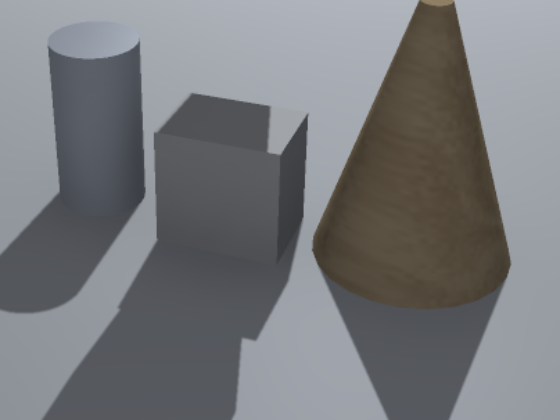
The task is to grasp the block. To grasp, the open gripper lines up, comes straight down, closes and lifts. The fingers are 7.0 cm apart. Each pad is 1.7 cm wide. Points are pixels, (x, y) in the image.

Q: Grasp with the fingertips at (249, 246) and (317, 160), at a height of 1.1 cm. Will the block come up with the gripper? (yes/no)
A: yes
